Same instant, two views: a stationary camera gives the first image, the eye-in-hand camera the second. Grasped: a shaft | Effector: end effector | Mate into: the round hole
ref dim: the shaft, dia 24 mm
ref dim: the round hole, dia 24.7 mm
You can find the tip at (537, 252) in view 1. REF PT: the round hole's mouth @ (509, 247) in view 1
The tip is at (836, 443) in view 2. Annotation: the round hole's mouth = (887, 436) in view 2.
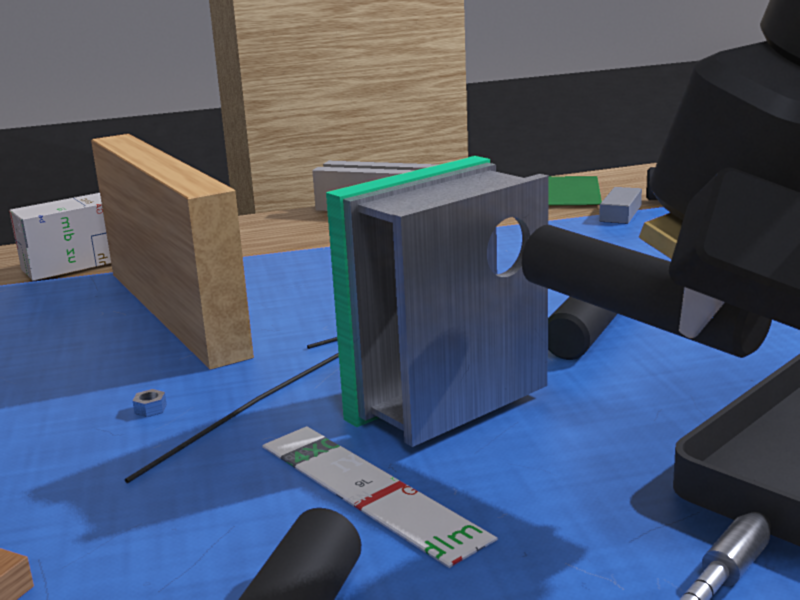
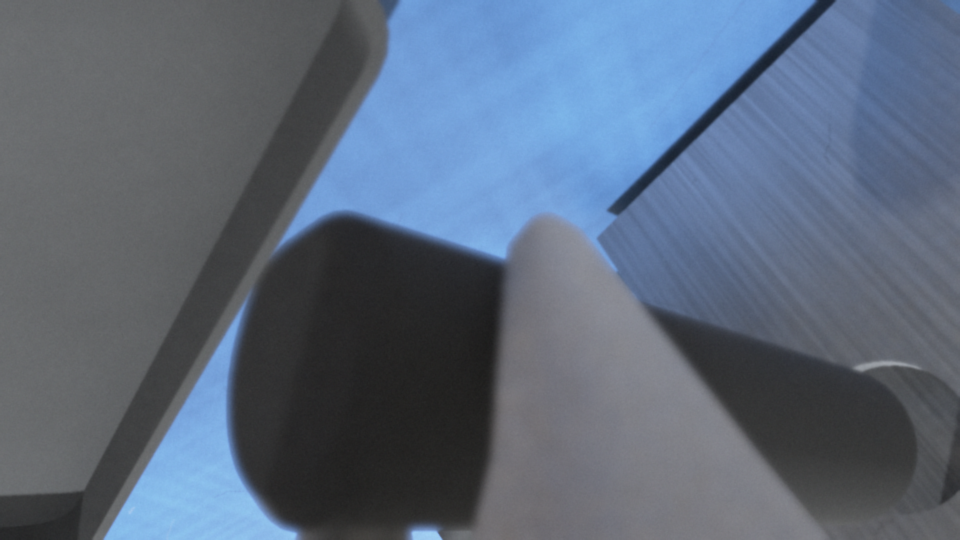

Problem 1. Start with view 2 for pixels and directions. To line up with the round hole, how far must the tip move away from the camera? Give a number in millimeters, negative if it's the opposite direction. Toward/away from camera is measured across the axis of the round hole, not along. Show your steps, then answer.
View 2: tip at (836, 443), round hole at (887, 436)
View 1: tip at (537, 252), round hole at (509, 247)
Let g be the gap along the axis, d the offset away from view 2's camera, and s the offset downward in view 2
s ≈ 2.5 mm
In view 2 it looks 6.6 mm out along the axis: 0.26 g + 0.96 d - 0.03 s = 6.6
In view 1 it looks 11.5 mm out along the axis: 0.74 g + 0.64 d + 0.21 s = 11.5
Solving: g = 11.5 mm, d = 3.8 mm
Final answer: -3.8

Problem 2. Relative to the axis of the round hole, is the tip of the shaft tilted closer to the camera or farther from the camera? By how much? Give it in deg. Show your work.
If it were straight, the shaft would be seen about 18° from end-on
It's seen about 23° from end-on
Its tail end leans 23 - 18 = 5° farther from the camera, so its tip points closer to the camera
Final answer: 5° closer

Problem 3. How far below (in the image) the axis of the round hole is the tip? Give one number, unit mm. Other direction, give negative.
2.5

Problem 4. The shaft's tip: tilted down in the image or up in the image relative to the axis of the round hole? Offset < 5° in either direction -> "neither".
neither
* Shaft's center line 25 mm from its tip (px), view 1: (588, 269)
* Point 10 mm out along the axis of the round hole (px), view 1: (527, 252)
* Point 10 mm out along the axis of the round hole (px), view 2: (868, 432)
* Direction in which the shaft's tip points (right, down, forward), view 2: [0.74, 0.21, 0.63]
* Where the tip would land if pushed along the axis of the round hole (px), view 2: (860, 447)
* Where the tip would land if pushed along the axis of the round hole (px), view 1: (517, 246)

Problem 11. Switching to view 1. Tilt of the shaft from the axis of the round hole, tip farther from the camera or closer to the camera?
Closer

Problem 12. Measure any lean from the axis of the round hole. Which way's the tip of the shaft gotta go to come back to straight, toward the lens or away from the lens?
Away
